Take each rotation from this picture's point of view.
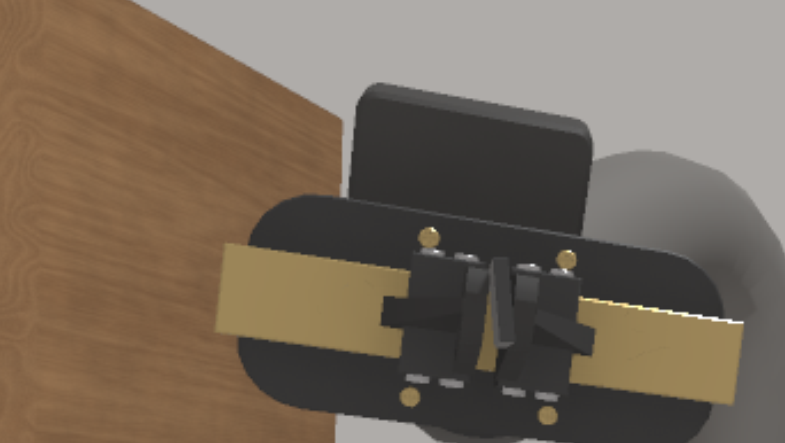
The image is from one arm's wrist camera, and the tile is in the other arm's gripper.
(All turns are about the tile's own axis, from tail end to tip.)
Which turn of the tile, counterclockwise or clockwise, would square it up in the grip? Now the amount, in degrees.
12° clockwise
